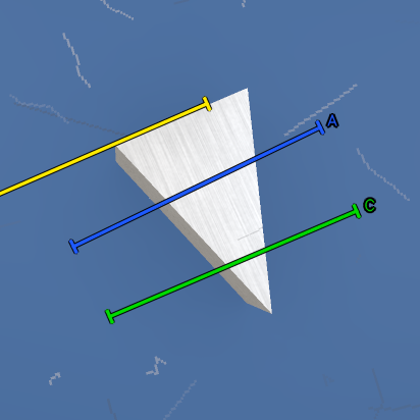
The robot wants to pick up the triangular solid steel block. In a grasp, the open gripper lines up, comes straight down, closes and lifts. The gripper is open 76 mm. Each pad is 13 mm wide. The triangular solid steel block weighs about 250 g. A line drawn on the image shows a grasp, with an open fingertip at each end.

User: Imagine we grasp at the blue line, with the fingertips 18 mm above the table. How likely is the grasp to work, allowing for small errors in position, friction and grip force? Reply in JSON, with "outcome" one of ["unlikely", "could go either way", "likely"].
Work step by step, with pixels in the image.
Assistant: Open fingertips: [73, 246] and [320, 127]
Way in: clear.
The fingers overlap it by 14 mm from their tips.
Width at the pads: 28 mm
Once gripped, the pads press on it about 20° from head-on.
Weight: about 250 g
Center of mass: [202, 186], 1 mm horizontally from the middle of where it's gripped
The pads can hold that.
Answer: {"outcome": "likely"}
